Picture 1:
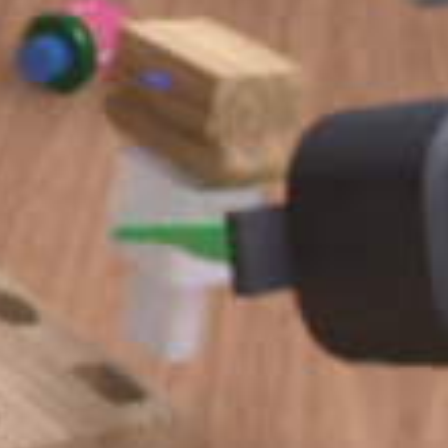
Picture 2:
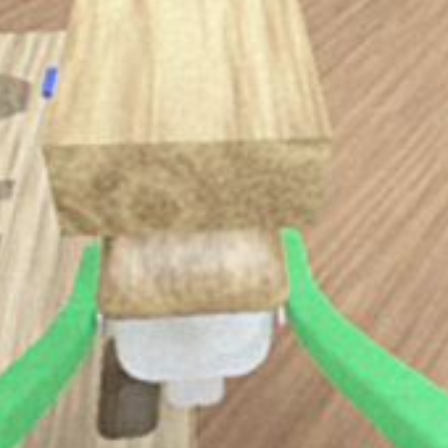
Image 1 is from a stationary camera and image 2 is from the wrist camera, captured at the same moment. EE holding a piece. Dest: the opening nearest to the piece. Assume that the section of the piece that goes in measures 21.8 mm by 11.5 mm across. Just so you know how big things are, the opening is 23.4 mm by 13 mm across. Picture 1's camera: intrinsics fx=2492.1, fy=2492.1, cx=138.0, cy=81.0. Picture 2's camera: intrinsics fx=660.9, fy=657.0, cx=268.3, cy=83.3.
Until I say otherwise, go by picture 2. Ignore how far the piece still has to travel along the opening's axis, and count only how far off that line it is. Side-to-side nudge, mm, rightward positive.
-14.2 mm
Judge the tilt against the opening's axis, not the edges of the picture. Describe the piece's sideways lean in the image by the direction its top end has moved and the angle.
Right, 3°
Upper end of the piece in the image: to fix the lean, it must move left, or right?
left
